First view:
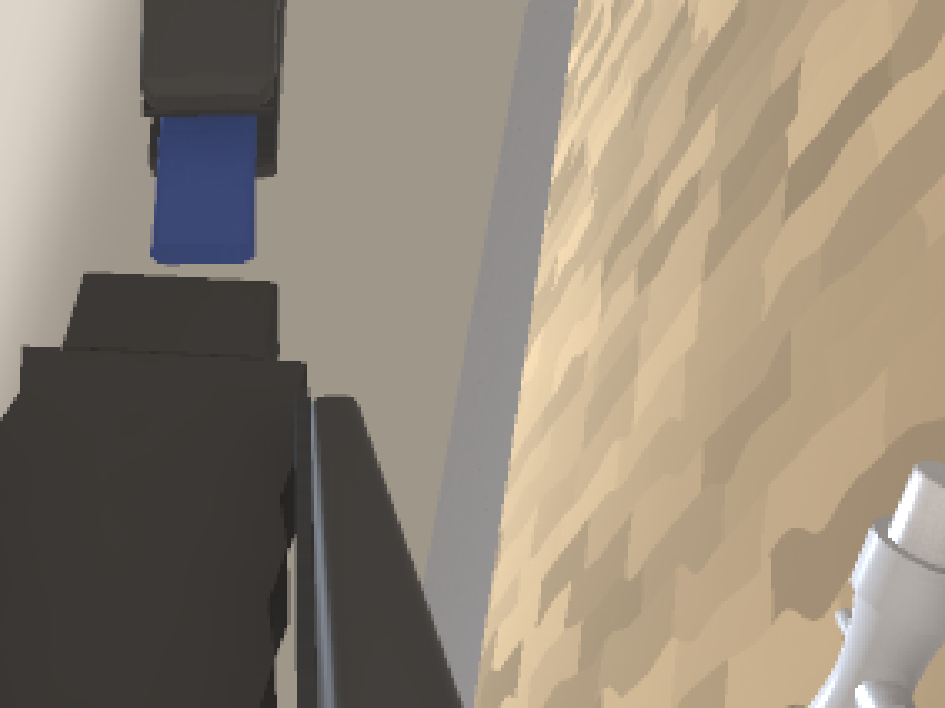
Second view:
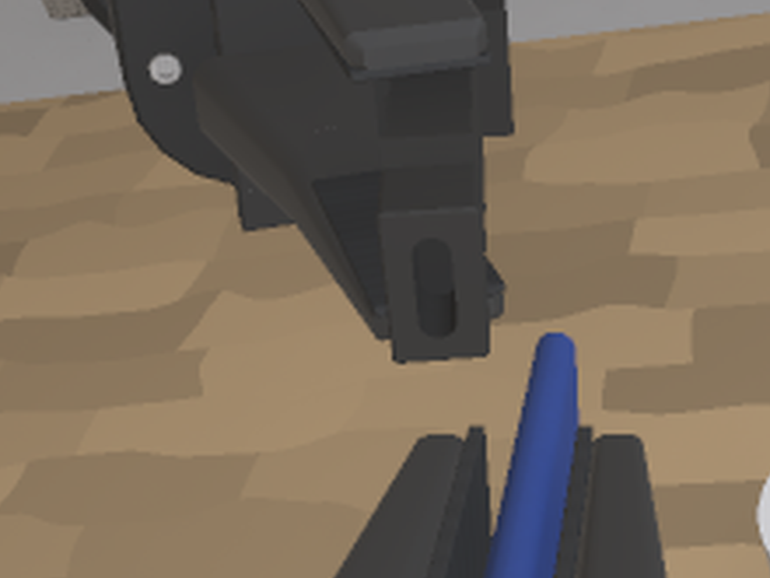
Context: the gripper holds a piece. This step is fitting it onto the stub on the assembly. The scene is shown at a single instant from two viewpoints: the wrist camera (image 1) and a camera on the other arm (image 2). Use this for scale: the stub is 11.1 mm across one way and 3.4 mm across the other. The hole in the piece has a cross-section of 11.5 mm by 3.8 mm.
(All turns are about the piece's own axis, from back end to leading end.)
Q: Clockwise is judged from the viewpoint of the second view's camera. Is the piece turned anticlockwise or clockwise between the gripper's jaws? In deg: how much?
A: 0°
